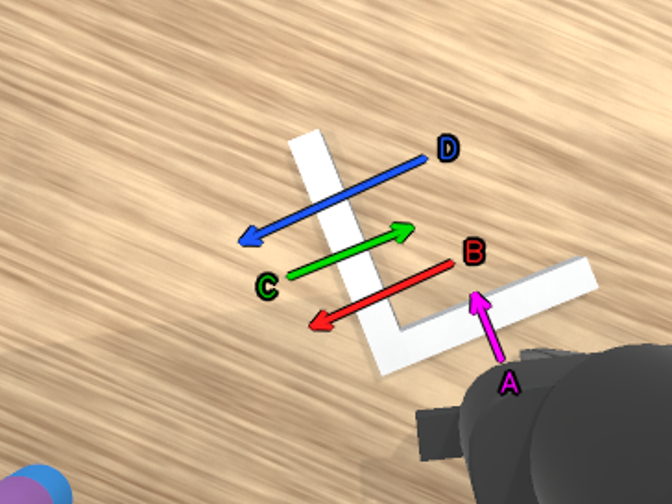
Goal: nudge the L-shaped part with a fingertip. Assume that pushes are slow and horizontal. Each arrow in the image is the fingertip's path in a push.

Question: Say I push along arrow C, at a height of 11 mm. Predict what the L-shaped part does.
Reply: It slides, and turns clockwise by about 25° (seen from above).
